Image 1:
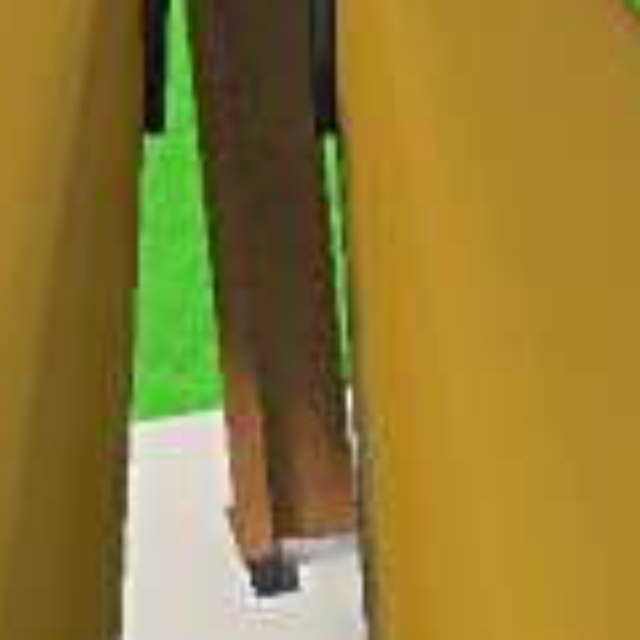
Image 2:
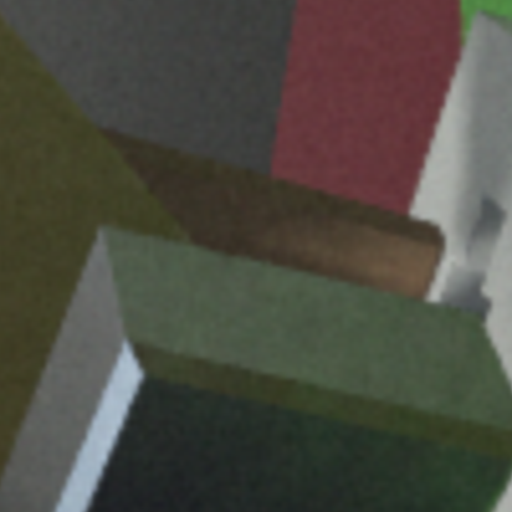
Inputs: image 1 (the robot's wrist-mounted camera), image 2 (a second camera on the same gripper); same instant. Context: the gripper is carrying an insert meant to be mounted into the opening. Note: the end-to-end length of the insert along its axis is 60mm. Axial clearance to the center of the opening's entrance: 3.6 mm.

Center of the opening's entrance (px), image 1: (305, 539)
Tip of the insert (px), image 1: (298, 530)
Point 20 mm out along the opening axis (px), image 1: (303, 288)
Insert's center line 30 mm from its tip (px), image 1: (257, 85)
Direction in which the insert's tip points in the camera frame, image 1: [0.10, 0.98, 0.20]
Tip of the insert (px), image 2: (429, 286)
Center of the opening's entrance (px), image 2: (474, 265)
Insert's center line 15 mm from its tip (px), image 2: (199, 219)
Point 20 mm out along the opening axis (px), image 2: (181, 192)
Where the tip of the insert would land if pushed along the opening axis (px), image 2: (483, 300)
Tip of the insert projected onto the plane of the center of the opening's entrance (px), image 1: (298, 574)

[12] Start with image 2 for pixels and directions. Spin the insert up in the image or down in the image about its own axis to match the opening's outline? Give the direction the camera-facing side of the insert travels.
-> Up

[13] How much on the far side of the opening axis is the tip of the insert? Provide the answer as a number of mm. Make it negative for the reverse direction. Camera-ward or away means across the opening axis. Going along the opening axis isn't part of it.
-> -2.6

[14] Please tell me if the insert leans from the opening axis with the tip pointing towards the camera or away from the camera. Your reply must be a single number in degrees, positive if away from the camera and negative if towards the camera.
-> -13

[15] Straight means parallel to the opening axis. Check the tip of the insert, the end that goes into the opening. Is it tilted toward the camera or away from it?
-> Toward the camera

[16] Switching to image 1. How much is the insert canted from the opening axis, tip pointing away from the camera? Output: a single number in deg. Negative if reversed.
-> -12

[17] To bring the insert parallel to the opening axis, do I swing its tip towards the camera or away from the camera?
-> Away
